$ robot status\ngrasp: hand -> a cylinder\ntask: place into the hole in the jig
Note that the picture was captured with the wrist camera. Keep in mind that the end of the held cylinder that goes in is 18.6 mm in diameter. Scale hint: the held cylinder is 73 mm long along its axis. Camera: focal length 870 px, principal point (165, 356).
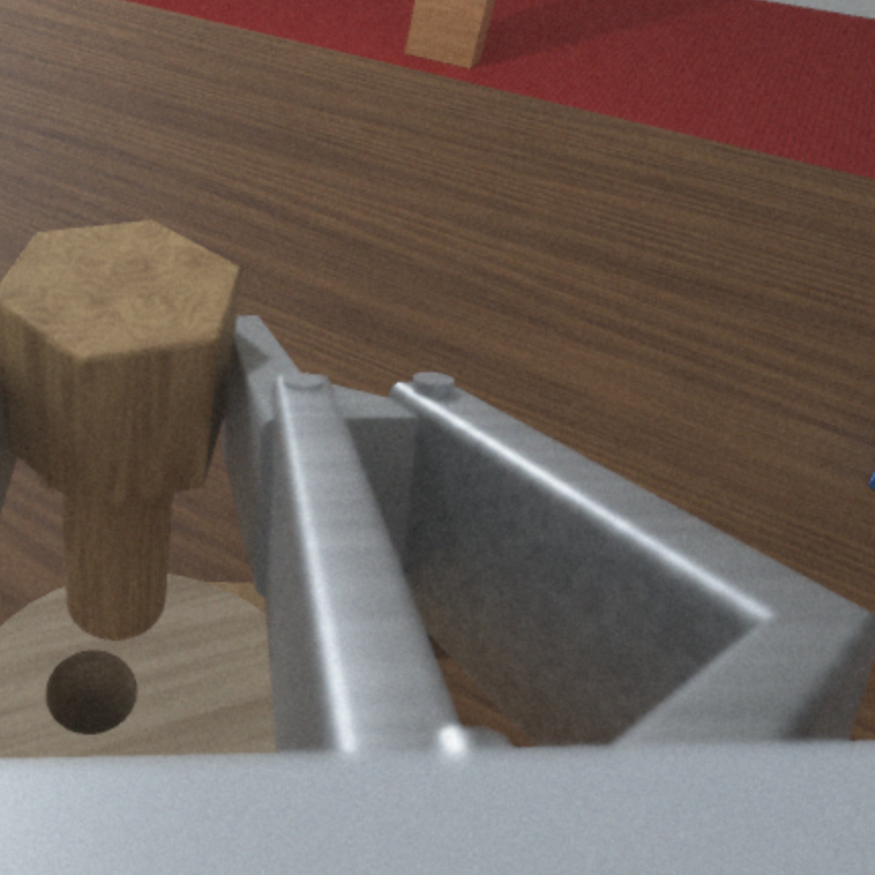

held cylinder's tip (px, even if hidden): (115, 603)
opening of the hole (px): (91, 690)
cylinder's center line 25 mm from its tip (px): (117, 515)
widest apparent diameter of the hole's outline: 92 px
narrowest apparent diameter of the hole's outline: 83 px
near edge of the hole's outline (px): (92, 734)
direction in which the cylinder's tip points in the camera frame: [-0.04, 0.78, 0.63]
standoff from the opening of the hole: 28.2 mm
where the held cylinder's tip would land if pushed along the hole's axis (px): (117, 685)

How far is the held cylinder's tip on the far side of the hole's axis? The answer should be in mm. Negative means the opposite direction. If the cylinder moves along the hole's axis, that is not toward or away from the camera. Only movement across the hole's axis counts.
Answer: 0.7

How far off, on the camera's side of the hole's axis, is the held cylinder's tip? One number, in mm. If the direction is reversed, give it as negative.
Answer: -0.7
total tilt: 1°
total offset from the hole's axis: 5.4 mm
